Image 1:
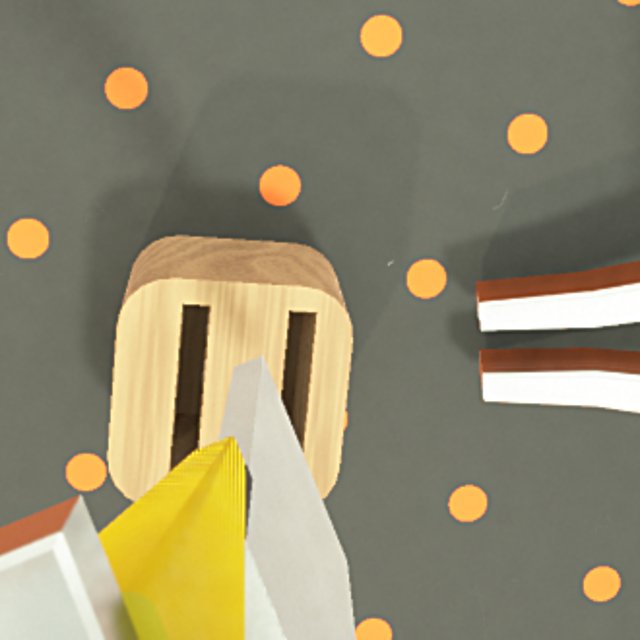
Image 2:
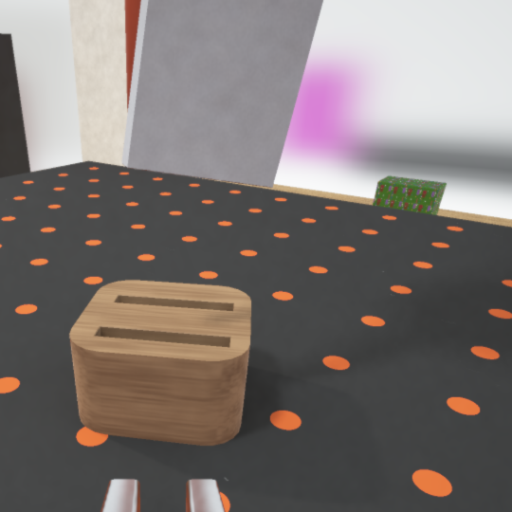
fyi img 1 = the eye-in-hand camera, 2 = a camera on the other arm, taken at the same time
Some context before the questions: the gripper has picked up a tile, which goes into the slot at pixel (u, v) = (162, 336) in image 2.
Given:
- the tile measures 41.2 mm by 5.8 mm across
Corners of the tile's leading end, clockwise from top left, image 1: (234, 366), (263, 354), (347, 561), (318, 573)
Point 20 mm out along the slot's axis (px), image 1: (301, 440)
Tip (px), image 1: (290, 463)
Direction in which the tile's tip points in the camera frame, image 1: [0.00, 0.02, 1.00]
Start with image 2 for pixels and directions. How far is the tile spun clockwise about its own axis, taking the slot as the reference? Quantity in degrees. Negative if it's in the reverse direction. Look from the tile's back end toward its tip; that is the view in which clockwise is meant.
-27.2
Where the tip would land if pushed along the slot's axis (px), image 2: (193, 331)
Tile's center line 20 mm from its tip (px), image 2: (217, 89)
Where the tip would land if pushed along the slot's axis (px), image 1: (278, 358)
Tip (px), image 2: (200, 176)
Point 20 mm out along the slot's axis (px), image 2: (162, 275)
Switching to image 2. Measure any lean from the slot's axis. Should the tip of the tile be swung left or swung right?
It should be swung right.
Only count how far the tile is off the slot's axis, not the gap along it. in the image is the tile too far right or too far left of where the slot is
too far right
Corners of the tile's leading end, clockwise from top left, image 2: (121, 163), (262, 183), (272, 188), (127, 168)
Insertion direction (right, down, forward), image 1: [-0.07, -0.15, 0.99]
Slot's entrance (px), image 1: (294, 397)
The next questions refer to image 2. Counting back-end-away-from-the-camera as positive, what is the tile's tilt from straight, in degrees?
3.5 degrees
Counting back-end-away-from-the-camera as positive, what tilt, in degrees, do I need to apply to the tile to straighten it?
-3.5 degrees
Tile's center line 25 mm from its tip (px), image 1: (289, 520)
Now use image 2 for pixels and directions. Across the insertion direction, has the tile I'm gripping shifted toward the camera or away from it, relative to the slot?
It has shifted away from the camera.
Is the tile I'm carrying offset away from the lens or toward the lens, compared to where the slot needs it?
It's offset away from the lens.
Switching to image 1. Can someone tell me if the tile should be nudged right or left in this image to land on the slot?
It should be nudged right.
